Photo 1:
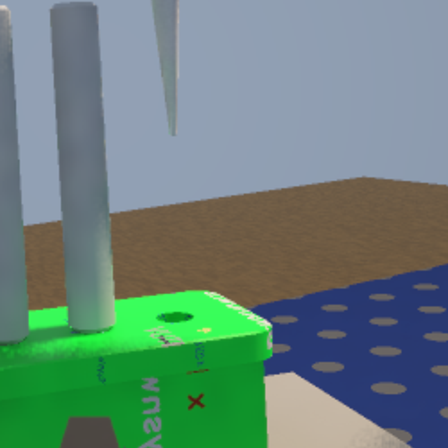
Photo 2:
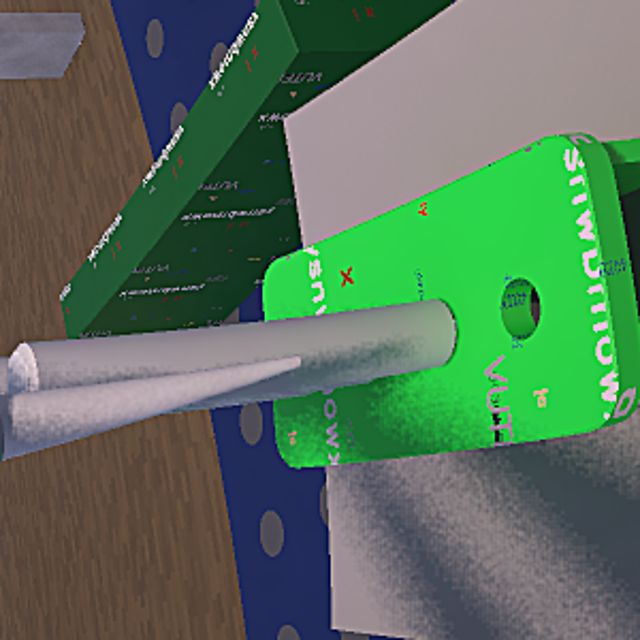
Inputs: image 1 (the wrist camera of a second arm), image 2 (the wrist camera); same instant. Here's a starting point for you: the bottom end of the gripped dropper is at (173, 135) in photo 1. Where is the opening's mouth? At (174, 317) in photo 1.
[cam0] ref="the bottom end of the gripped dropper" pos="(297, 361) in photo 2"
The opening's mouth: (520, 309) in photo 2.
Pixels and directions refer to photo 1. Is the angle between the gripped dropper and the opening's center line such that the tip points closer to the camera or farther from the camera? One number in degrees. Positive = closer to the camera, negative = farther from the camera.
-6.1
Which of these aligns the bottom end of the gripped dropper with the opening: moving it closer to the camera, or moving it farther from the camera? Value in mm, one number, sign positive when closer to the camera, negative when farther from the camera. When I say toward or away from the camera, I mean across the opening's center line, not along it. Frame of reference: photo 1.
-2
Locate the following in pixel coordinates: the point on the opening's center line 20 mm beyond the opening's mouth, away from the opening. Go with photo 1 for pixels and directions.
(169, 222)
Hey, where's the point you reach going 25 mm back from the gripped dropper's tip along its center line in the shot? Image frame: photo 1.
(166, 14)
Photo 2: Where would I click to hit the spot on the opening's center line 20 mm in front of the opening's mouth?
(408, 327)
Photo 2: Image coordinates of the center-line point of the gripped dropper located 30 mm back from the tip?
(58, 416)
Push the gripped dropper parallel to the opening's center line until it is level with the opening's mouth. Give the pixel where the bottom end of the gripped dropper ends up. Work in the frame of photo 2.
(528, 323)
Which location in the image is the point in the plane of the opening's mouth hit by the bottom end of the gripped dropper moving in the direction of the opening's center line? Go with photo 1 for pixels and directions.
(183, 318)
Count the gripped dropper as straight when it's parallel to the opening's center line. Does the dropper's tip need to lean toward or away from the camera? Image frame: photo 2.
It needs to lean away from the camera.
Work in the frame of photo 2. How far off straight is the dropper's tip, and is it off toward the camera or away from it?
2.0°, toward the camera
